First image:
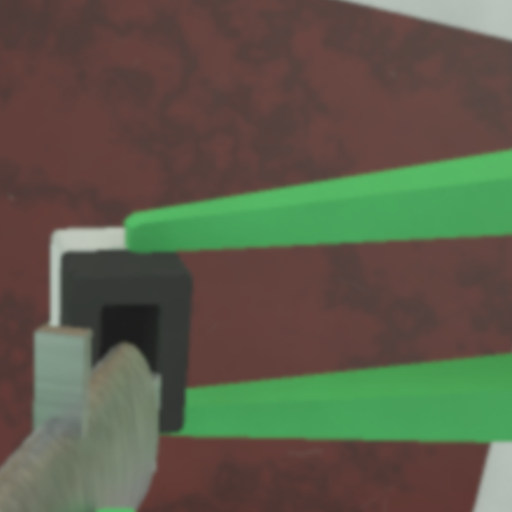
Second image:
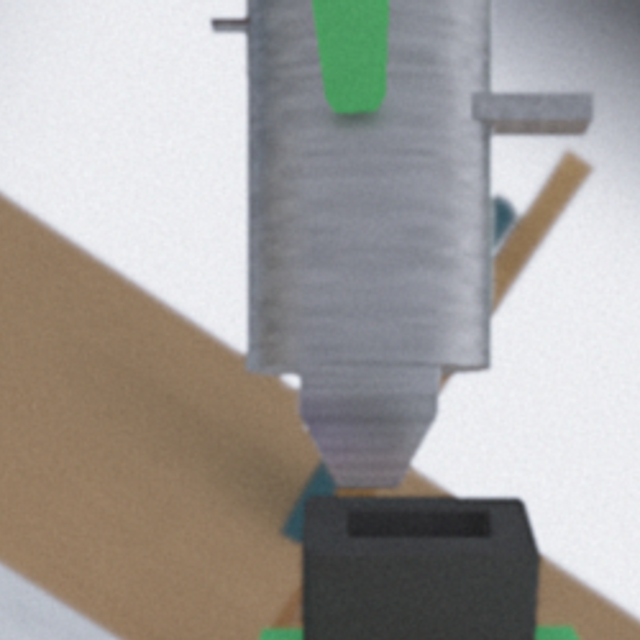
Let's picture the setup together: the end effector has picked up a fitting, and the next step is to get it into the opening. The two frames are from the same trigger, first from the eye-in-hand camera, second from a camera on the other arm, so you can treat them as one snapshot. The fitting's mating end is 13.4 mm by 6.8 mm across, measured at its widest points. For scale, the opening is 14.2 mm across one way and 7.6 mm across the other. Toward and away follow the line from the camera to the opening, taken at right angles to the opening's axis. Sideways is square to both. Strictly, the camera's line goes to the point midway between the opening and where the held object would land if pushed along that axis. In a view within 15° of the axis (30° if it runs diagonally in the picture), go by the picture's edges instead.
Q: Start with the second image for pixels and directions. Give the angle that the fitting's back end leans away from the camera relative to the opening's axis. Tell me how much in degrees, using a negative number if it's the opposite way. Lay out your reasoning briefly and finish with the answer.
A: If it were straight, the fitting would be seen about 70° from end-on
It's seen about 95° from end-on
Its back end leans 95 - 70 = 25° away from the camera, so its tip points toward the camera
Answer: +25
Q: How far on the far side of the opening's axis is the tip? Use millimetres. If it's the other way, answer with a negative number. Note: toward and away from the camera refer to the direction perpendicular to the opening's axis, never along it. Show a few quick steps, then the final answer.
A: The second image: tip at [369, 488], opening at [418, 521]
The first image: tip at [146, 402], opening at [128, 357]
Let g be the gap along the axis, d the offset away from the second image's camera, and s the offset to the right in the second image
s ≈ -4.8 mm
In the second image it looks 3.1 mm out along the axis: 0.93 g + 0.36 d + 0.01 s = 3.1
In the first image it looks -0.3 mm across the axis (right is positive): -0.89 d + 0.45 s = -0.3
Solving: g = 4.2 mm, d = -2.1 mm
Answer: -2.1
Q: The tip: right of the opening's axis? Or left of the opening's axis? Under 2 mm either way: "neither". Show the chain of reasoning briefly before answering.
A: Tip at [369, 488], opening at [418, 521]
Gap along the axis ≈ 4.2 mm
Pushed straight in, it lands at [369, 528]
Its miss has a component of 49.0 px left
Scale that way ≈ 10.2 px/mm
Offset = 49.0 / 10.2 = 4.8 mm
Answer: left
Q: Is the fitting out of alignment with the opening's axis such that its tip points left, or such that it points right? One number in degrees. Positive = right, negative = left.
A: +1
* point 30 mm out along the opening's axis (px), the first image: [168, 443]
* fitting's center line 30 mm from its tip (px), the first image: [75, 491]
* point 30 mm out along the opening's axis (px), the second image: [425, 210]
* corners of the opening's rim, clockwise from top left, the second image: [346, 508], [487, 508], [493, 536], [346, 535]
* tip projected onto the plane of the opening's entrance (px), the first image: [141, 390]
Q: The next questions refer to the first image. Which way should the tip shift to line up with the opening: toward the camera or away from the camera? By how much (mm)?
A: toward, 5.2 mm
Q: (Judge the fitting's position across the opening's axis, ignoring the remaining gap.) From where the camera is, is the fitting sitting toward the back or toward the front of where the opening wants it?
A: back
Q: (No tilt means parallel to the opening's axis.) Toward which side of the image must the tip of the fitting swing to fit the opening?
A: Left
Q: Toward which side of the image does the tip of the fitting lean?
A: Right
